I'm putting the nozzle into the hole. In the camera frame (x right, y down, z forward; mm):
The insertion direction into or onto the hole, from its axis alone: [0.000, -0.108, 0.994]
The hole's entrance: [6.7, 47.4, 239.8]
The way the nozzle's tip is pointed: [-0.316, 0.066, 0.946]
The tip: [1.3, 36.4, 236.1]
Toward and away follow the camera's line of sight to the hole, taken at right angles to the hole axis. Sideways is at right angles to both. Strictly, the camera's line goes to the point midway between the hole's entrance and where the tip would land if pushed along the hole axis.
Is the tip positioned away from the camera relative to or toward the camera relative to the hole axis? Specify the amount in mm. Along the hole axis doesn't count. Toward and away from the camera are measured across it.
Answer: toward, 11.7 mm

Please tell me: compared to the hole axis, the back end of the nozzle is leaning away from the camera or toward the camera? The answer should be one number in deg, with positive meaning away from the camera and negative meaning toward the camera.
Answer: -9.0

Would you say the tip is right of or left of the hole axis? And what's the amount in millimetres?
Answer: left, 4.7 mm

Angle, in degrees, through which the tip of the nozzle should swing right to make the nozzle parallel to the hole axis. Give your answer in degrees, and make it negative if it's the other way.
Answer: 19.0
